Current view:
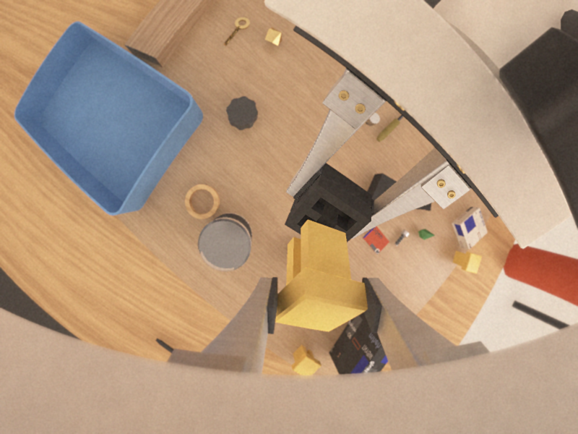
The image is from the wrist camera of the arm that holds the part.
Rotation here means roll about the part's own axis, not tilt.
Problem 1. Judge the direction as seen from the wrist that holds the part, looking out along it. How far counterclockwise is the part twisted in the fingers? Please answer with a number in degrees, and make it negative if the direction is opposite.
-26
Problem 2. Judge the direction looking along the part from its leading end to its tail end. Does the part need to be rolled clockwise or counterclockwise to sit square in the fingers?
clockwise
